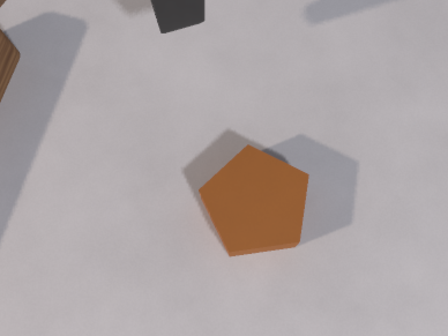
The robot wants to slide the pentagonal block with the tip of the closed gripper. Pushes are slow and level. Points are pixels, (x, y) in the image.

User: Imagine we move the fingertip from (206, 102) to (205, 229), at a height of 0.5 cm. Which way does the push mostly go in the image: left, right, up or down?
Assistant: down

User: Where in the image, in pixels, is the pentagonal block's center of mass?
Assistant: (256, 203)

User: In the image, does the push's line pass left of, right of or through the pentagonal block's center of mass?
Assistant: Left of it

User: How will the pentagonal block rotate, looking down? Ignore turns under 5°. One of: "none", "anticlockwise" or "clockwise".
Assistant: anticlockwise
